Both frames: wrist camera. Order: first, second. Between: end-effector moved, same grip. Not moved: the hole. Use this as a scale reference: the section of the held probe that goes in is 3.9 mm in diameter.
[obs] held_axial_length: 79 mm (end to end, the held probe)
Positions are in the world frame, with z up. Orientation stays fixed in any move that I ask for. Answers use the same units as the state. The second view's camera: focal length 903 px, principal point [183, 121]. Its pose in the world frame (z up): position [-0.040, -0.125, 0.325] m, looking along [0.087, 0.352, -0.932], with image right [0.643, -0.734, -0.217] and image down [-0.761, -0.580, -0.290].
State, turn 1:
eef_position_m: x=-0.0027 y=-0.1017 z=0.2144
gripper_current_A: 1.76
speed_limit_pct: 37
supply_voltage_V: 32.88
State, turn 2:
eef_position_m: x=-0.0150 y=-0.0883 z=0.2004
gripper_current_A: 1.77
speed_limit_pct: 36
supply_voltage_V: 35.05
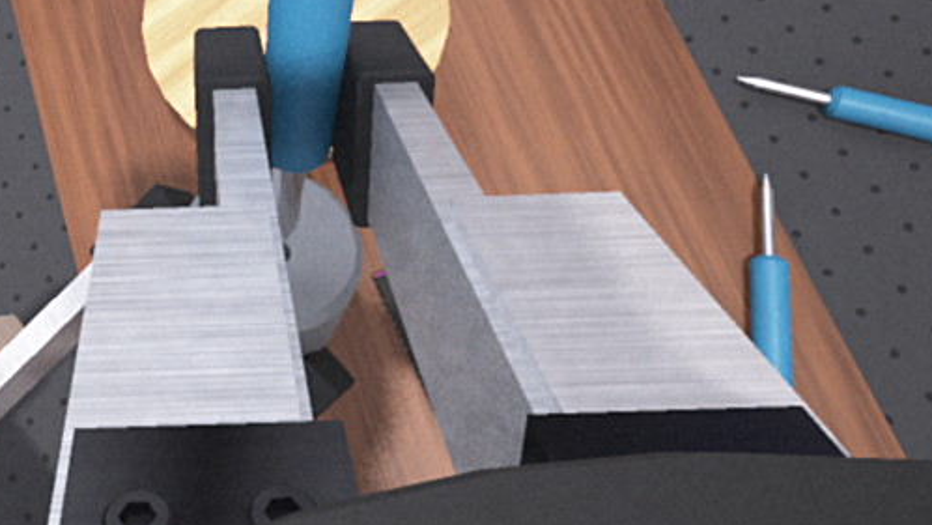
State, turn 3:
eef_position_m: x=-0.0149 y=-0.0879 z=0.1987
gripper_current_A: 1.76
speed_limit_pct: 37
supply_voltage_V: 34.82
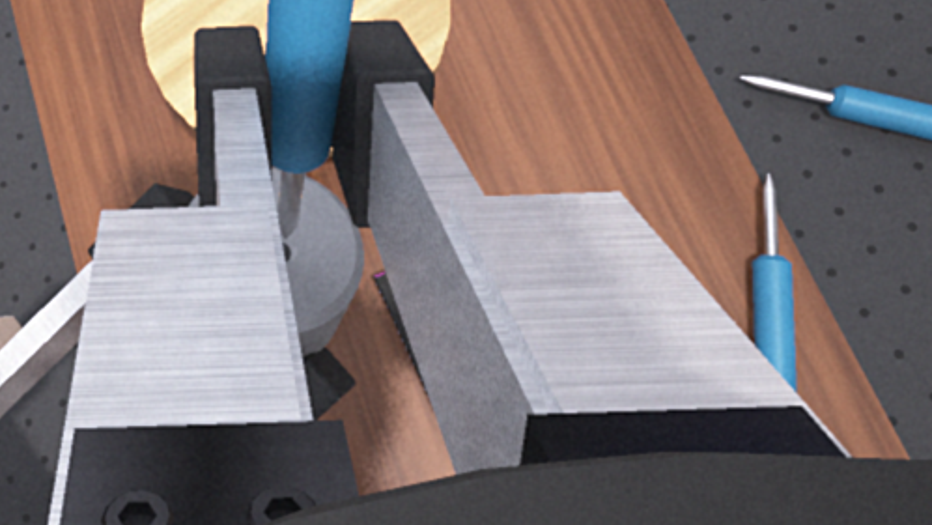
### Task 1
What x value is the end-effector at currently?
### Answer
-0.0149 m

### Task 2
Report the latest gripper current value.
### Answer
1.76 A
